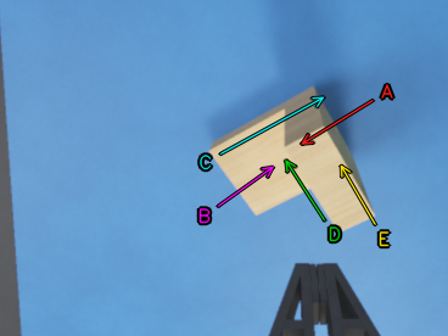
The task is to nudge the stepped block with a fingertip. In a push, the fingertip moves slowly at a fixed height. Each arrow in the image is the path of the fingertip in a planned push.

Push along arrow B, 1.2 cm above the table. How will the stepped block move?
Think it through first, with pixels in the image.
The push goes from (218, 206) to (272, 167).
In the image, it goes mostly right.
The center of mass is at (304, 155). Projected to the push's height, it's at (303, 146).
The push's line passes through the center of mass.
Pushing right, through the center of mass, slides it with almost no turn.
Answer: It slides along with almost no turn.
